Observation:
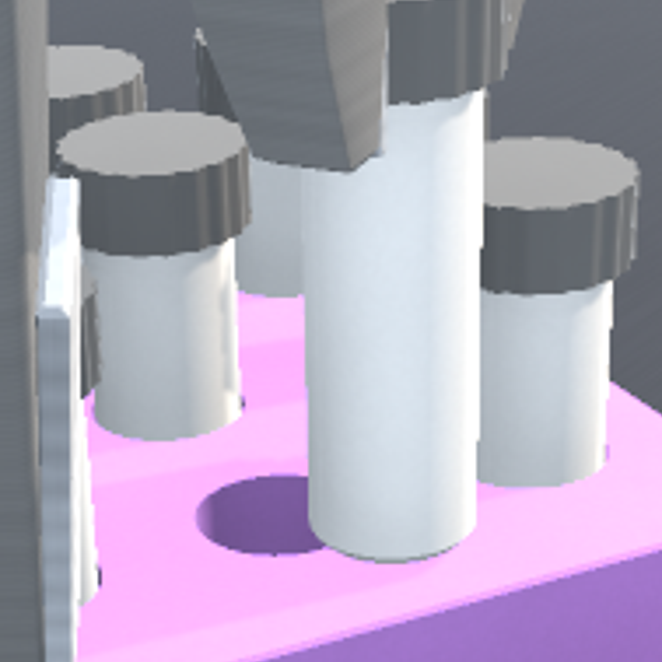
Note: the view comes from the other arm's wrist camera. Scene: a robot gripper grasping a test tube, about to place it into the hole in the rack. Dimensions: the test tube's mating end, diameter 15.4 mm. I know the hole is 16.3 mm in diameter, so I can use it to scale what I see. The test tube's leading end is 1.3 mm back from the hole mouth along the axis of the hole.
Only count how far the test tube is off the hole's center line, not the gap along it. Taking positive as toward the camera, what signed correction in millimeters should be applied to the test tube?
-5 mm

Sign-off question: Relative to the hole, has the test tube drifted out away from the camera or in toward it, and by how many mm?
In toward the camera, 5 mm

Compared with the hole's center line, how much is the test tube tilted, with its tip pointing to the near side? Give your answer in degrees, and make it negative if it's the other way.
0
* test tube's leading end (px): (391, 526)
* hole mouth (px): (279, 514)
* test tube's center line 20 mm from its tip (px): (391, 329)
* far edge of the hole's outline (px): (280, 474)
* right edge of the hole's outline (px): (364, 512)
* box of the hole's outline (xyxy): [194, 475, 364, 555]
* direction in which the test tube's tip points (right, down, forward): [0.06, 0.86, 0.50]
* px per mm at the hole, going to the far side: 5.0
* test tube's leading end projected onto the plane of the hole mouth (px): (391, 538)
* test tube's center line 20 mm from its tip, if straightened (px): (391, 329)
